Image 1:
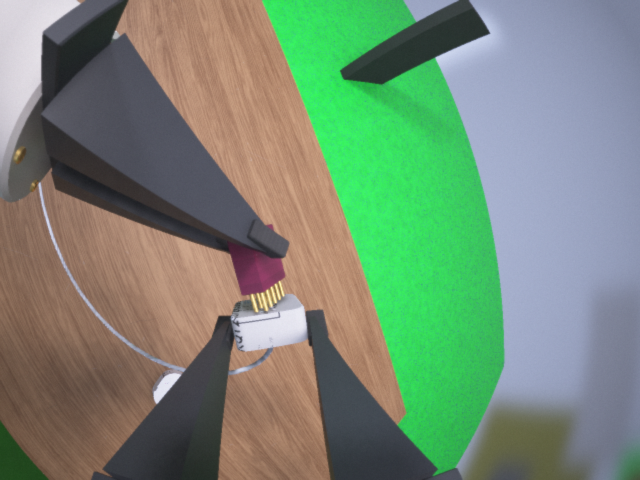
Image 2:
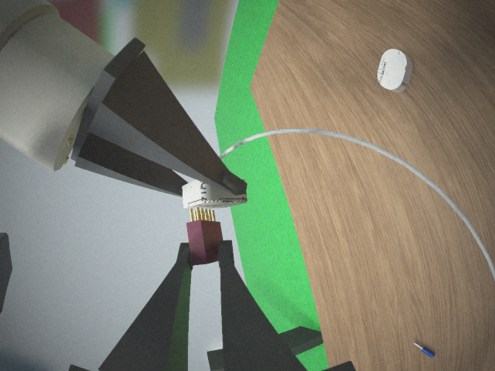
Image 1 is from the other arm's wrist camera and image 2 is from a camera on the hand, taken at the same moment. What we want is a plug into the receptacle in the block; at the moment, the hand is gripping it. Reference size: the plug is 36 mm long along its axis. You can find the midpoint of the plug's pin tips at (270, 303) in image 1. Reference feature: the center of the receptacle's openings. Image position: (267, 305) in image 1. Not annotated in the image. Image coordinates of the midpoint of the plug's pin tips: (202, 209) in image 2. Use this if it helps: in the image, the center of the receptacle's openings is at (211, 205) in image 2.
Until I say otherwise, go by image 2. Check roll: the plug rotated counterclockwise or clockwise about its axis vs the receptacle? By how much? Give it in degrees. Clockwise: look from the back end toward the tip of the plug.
Clockwise, 28°
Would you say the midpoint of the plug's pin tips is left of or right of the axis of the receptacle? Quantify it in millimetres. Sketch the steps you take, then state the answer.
Tip at (202, 209), receptacle at (211, 205)
Gap along the axis ≈ 2.5 mm
Pushed straight in, it lands at (202, 206)
Its miss has a component of 8.9 px left
Scale that way ≈ 1.43 px/mm
Offset = 8.9 / 1.43 = 6.2 mm
Answer: Left, 6.2 mm
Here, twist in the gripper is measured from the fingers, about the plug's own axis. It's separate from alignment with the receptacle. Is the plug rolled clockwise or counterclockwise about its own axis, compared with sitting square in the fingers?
Counterclockwise
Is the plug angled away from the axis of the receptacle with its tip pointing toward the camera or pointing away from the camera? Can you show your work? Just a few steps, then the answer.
If it were straight, the plug would be seen about 85° from end-on
It's seen about 79° from end-on
Its back end leans 85 - 79 = 6° toward the camera, so its tip points away from the camera
Answer: Away
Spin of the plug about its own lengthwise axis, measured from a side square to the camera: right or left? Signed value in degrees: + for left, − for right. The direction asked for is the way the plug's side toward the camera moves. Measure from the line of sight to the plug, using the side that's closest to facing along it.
31
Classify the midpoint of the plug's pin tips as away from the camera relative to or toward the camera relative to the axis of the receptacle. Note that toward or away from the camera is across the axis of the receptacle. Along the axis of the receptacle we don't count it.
Toward
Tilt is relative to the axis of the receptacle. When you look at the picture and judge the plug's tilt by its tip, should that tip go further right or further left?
The tip should go further right.
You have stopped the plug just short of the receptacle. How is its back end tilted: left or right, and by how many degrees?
Right, 3°
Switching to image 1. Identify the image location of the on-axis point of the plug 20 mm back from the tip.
(259, 262)
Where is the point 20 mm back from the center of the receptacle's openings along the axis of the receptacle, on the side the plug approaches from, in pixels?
(261, 266)
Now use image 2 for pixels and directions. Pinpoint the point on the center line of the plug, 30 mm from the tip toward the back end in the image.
(208, 253)
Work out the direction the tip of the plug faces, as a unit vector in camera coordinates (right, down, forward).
[-0.18, -0.94, 0.28]
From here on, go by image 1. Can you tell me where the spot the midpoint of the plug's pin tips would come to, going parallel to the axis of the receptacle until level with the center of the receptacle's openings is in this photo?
(271, 308)
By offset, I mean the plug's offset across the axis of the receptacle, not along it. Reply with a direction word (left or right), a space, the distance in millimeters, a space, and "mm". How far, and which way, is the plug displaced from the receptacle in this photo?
right 1.7 mm
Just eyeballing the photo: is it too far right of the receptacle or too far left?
It's too far right.
